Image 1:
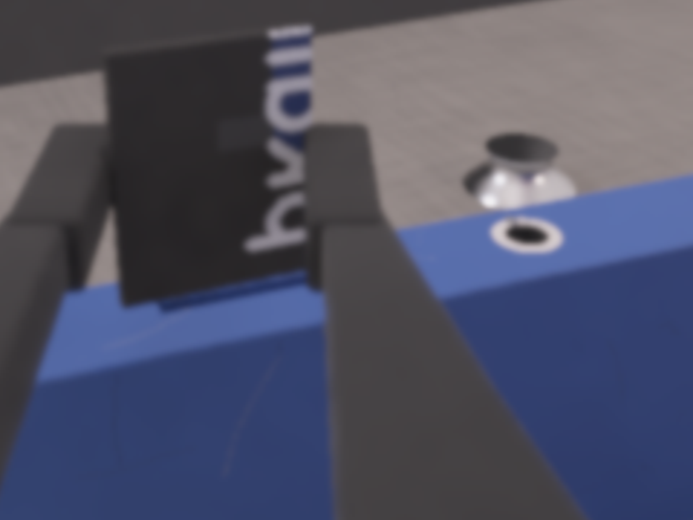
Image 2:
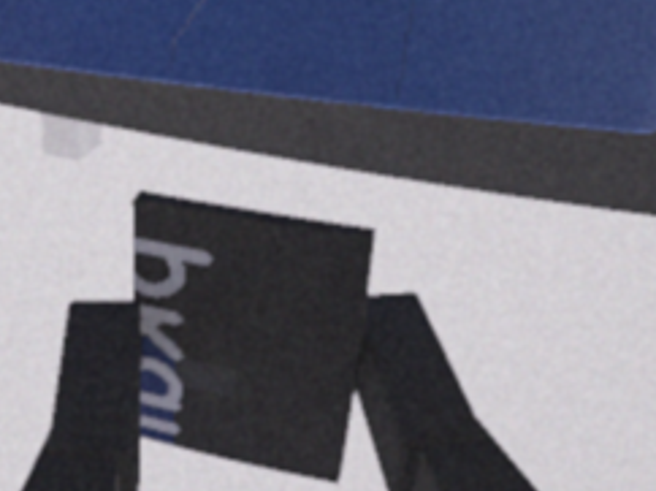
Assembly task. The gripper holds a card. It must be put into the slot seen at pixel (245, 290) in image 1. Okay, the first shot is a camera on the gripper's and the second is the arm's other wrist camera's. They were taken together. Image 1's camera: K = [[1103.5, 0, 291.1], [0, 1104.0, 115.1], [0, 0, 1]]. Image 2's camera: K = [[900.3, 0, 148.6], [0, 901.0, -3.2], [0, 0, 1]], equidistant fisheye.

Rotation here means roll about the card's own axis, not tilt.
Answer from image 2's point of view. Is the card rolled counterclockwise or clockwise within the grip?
Clockwise
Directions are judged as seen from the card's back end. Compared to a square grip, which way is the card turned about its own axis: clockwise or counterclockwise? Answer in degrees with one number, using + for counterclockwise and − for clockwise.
22
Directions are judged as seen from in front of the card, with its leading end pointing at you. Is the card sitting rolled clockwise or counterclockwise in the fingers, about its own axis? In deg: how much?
22 deg clockwise
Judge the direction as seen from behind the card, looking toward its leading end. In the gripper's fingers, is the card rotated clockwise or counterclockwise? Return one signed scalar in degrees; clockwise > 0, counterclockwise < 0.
-22
